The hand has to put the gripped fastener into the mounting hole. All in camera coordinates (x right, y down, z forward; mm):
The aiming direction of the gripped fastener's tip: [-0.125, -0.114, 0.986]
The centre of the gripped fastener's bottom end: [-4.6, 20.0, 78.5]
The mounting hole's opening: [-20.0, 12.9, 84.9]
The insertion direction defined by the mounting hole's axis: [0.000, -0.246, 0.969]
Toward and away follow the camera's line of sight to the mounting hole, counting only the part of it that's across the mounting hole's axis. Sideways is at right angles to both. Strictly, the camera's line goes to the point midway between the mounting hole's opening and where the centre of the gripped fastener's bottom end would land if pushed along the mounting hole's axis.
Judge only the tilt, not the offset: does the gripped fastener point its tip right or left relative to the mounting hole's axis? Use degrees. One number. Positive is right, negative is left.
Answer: -4

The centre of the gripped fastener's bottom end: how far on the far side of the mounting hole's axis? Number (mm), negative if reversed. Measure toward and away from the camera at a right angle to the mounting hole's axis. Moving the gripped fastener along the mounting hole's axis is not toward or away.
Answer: 0.0

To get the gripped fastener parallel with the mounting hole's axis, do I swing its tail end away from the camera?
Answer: Yes

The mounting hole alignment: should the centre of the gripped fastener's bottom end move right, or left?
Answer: Left
